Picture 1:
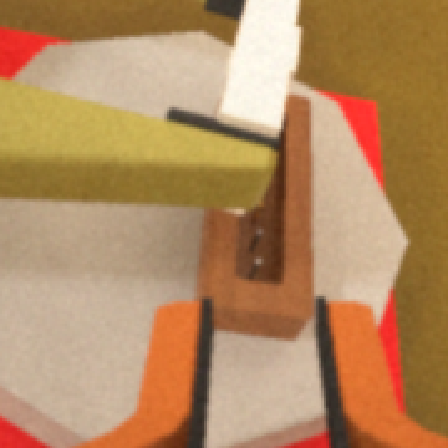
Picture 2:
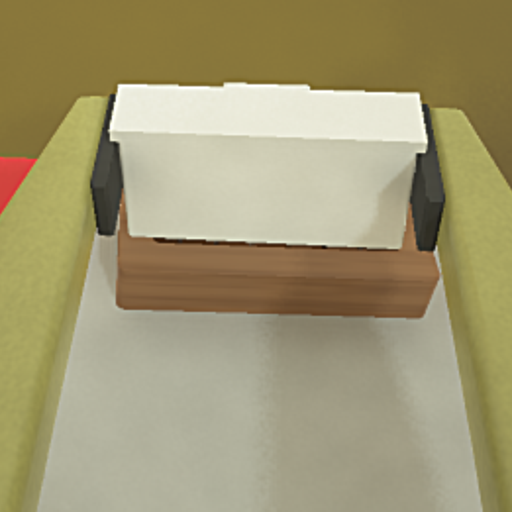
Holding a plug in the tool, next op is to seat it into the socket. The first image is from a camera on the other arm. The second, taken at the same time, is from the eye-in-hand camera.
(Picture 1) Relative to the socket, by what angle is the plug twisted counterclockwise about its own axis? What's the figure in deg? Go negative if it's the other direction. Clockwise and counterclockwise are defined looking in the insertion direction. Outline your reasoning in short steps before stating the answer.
Across its leading end, its midline runs from (214, 122) to (258, 134)
Matched to the socket, that would run from (213, 124) to (258, 132)
So it's rolled about 7° clockwise
=> -7
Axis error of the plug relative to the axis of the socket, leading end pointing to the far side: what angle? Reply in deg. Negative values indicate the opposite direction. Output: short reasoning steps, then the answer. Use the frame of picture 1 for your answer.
If it were straight, the plug would be seen about 39° from end-on
It's seen about 46° from end-on
Its back end leans 46 - 39 = 7° to the far side, so its leading end points to the near side
=> -7
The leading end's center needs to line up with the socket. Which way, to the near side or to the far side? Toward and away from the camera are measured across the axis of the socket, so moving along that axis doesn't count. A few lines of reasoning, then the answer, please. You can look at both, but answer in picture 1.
Picture 1: leading end at (236, 128), socket at (263, 186)
Picture 2: leading end at (263, 220), socket at (275, 225)
Let g be the gap along the axis, d the offset away from picture 1's camera, and s the offset to the right in picture 1
s ≈ -9.1 mm
In picture 1 it looks 7.4 mm out along the axis: 0.58 g + 0.81 d + 0.04 s = 7.4
In picture 2 it looks -1.8 mm across the axis (right is positive): -1.0 d = -1.8
Solving: g = 10.9 mm, d = 1.8 mm
=> Near side
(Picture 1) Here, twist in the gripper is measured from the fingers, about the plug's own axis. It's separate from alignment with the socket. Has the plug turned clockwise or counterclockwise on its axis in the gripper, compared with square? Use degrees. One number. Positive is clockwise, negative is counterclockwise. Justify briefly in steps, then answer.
Across its leading end, its midline runs from (214, 122) to (258, 134)
Square in the fingers, that would run from (214, 122) to (258, 134)
So it's rolled about 0°
=> 0
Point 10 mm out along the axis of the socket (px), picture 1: (277, 157)
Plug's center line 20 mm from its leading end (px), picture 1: (263, 46)
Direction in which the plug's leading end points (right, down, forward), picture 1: [-0.24, 0.75, 0.62]
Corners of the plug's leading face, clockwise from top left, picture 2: (135, 192), (396, 203), (402, 250), (127, 237)
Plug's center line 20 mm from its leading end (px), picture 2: (265, 122)
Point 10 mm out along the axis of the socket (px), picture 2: (284, 182)
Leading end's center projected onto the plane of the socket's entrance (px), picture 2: (253, 266)
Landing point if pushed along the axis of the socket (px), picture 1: (223, 161)
